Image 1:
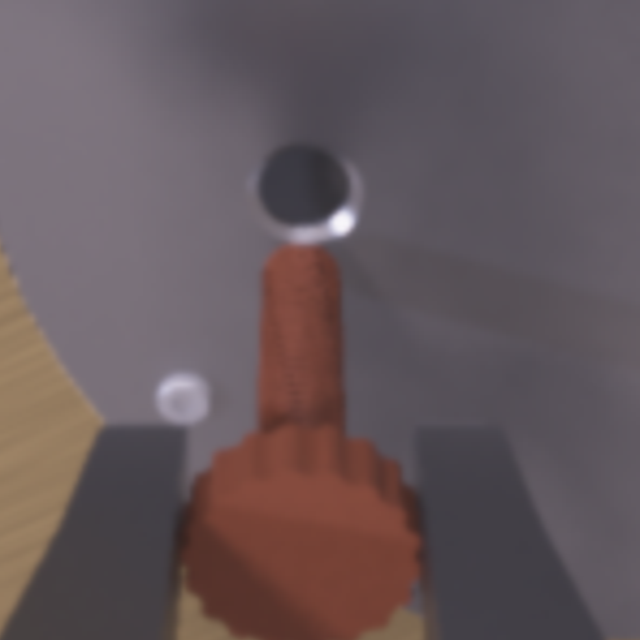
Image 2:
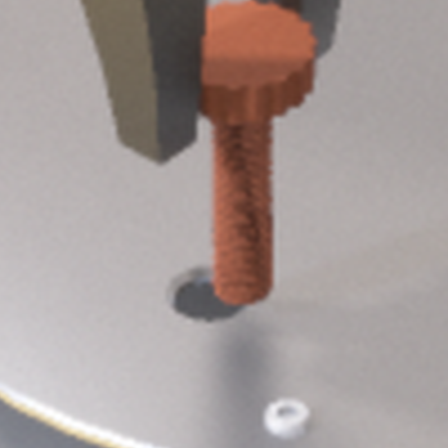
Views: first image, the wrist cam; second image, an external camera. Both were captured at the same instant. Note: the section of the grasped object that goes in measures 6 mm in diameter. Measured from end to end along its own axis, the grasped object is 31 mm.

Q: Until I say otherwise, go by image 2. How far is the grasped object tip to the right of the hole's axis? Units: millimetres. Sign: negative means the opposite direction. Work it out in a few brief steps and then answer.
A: Leading end at [243, 288], hole at [209, 293]
Gap along the axis ≈ 3.5 mm
Pushed straight in, it lands at [243, 314]
Its miss has a component of 33.9 px right
Scale that way ≈ 9.96 px/mm
Offset = 33.9 / 9.96 = 3.4 mm
Answer: 3.4
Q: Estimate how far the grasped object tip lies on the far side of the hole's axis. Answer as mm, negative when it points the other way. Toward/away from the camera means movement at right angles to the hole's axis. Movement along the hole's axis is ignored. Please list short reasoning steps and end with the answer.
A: Image 2: leading end at [243, 288], hole at [209, 293]
Image 1: leading end at [301, 273], hole at [304, 194]
Let g be the gap along the axis, d the offset away from image 2's camera, and s the offset to the right in image 2
s ≈ 3.4 mm
In image 2 it looks 0.5 mm out along the axis: 0.77 g + 0.64 d = 0.5
In image 1 it looks 6.0 mm out along the axis: 0.52 g - 0.58 d + 0.63 s = 6.0
Solving: g = 3.5 mm, d = -3.5 mm
Answer: -3.5
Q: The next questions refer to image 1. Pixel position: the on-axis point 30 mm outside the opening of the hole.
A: [305, 450]
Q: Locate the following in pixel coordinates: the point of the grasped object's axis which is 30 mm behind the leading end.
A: [301, 551]
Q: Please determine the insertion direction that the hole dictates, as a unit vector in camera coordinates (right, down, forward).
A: [0.00, -0.48, 0.88]
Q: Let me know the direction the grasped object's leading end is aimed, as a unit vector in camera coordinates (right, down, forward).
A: [0.00, -0.48, 0.88]
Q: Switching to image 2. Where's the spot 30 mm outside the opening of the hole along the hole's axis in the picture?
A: [206, 61]
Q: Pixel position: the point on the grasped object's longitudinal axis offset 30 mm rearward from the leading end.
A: [241, 52]
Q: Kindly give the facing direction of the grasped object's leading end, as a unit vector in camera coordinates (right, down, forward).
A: [0.14, 0.77, 0.62]
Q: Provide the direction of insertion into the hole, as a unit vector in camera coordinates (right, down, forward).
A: [0.14, 0.77, 0.62]
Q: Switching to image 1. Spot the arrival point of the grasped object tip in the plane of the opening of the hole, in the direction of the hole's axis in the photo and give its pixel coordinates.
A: [301, 247]
